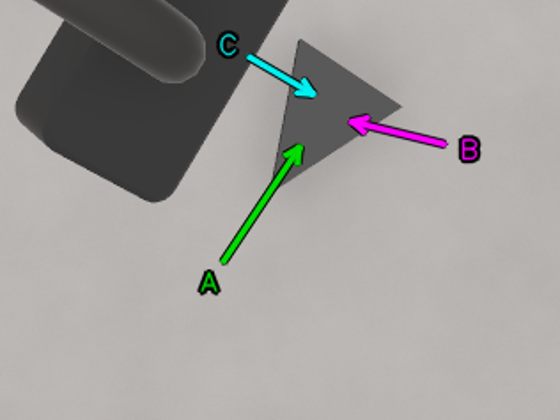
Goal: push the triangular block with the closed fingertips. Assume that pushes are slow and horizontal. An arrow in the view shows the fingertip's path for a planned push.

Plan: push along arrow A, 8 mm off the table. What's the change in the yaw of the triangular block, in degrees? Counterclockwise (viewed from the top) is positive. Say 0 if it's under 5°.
0
